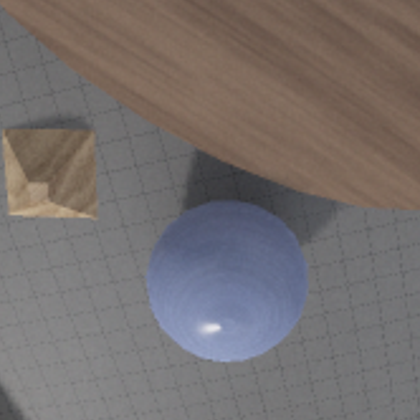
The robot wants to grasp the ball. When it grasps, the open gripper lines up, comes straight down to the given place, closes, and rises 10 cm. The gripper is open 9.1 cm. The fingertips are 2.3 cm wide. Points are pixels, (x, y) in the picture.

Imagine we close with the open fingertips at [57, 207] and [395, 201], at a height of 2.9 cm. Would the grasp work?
No.
